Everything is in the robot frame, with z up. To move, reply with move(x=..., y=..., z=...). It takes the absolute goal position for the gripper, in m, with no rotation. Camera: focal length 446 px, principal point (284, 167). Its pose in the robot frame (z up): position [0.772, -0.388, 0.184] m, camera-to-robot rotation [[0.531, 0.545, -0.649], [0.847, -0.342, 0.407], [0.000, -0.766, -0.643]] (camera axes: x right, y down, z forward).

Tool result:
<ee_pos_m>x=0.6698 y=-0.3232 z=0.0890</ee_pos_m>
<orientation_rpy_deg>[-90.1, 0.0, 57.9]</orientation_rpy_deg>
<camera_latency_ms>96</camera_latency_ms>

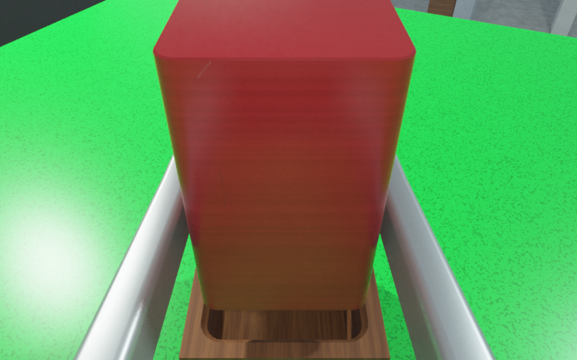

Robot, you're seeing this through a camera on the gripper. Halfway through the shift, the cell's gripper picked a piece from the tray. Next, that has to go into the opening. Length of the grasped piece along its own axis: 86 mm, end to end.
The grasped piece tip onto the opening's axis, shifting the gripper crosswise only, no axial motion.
move(x=0.6699, y=-0.3233, z=0.0890)
